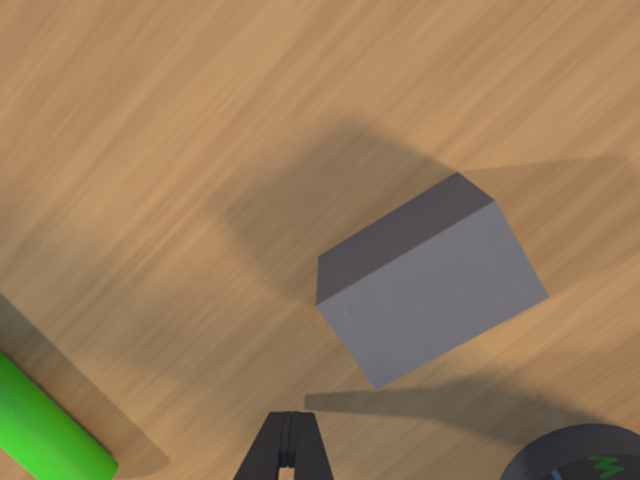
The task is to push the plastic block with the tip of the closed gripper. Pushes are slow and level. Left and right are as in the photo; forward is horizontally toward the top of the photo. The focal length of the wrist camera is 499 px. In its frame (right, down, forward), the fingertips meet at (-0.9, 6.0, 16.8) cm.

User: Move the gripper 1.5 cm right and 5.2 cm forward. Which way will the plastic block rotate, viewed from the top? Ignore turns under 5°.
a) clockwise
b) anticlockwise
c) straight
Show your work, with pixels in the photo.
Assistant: The push goes from (292, 418) to (338, 276).
In the photo, it goes mostly up.
The center of mass is at (419, 274). Projected to the push's height, it's at (413, 262).
The push's line passes left of the center of mass.
Pushing up, left of the center of mass, turns it clockwise.
Answer: a
